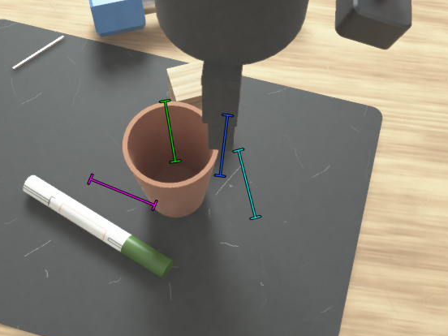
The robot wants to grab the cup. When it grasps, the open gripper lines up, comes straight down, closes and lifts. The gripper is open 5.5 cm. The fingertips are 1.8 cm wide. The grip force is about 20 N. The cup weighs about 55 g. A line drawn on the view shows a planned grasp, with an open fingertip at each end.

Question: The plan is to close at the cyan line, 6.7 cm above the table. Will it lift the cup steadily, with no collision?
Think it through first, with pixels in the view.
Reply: Open fingertips: (238, 150) and (255, 217)
Way in: clear.
Between the pads: nothing. They close 0.7 cm to the side of it.
Answer: No.
